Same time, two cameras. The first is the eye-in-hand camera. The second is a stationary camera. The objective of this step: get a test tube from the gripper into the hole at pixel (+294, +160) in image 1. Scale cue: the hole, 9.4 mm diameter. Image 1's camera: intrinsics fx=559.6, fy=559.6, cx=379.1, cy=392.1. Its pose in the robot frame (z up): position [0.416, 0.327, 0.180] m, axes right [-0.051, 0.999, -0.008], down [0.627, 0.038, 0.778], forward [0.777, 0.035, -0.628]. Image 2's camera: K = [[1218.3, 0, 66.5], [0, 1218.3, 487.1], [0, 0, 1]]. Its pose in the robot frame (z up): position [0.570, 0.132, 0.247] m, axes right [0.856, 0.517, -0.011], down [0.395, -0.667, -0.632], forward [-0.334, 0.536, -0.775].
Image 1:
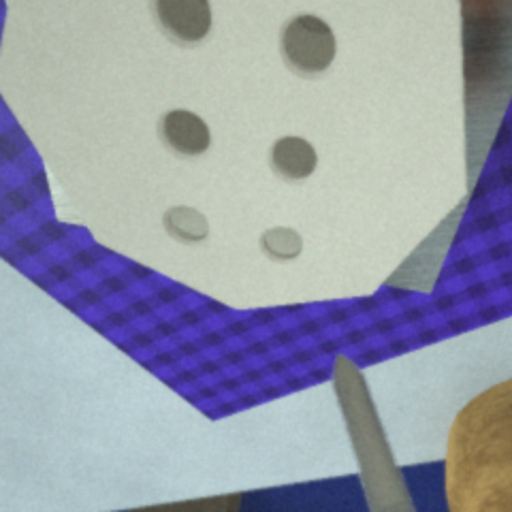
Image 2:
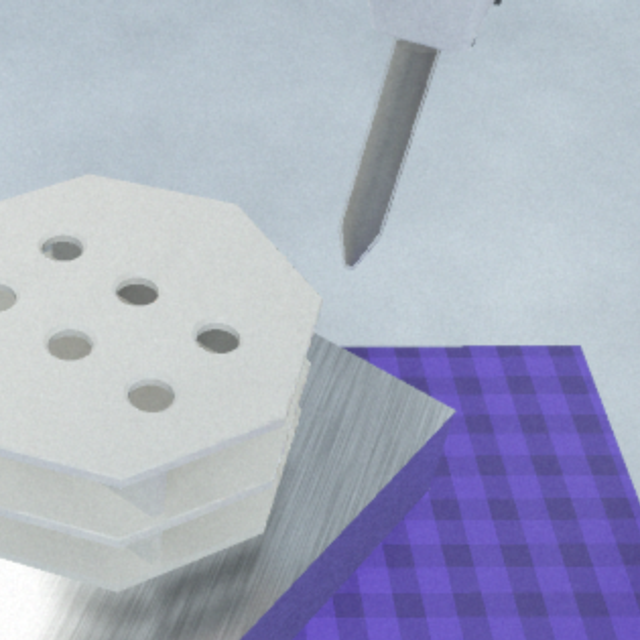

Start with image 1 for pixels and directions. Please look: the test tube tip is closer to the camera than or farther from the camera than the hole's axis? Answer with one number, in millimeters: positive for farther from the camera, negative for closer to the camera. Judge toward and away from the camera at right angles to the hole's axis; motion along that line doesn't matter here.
40

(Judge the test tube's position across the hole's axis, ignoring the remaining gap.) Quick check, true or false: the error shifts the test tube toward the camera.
False

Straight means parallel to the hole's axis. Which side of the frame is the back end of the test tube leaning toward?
Right

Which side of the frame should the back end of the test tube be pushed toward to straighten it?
Left
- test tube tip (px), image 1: (340, 356)
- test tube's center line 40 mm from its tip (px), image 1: (387, 494)
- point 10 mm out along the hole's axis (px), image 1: (289, 186)
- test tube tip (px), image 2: (348, 267)
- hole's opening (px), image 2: (137, 288)
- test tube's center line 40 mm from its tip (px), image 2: (410, 68)
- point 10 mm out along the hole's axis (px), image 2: (139, 252)
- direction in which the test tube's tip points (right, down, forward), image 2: [-0.14, 0.80, 0.58]
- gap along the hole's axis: 16 mm
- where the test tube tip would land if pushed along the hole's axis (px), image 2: (335, 327)
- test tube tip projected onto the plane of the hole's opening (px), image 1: (343, 311)

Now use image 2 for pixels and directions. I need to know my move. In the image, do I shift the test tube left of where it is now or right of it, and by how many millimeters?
Left of it, 43 mm

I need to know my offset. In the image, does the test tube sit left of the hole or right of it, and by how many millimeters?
Right of it, 43 mm
